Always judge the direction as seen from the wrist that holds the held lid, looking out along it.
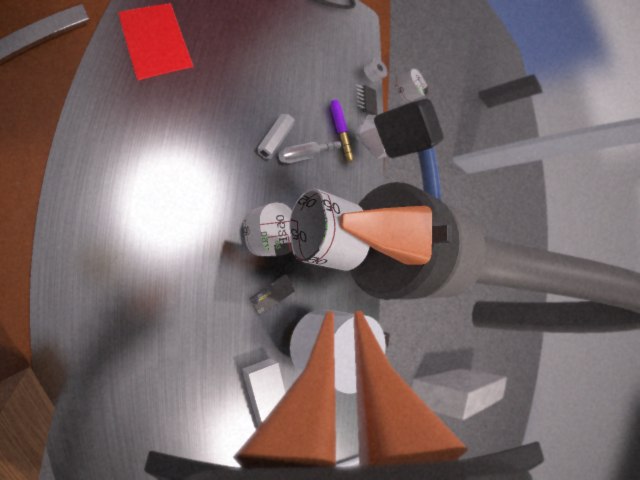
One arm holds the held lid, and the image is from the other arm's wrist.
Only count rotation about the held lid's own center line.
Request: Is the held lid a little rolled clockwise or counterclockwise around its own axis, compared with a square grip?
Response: clockwise
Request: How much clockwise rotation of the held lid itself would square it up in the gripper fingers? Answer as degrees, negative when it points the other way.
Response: -26
